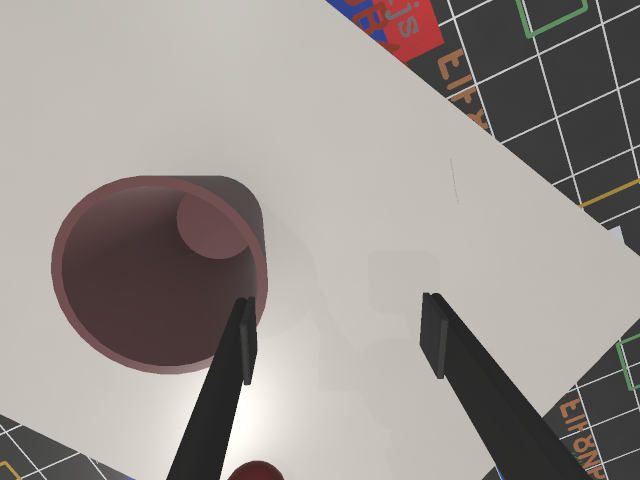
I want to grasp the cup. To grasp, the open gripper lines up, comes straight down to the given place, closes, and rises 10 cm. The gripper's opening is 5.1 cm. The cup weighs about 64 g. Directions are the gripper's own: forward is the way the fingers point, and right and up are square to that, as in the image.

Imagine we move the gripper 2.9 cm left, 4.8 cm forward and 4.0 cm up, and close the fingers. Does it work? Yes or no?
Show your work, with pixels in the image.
Open fingertips: (191, 174) and (321, 172)
Their height above the table: 6.8 cm
Way in: a finger hits the cup at (166, 177).
Answer: No
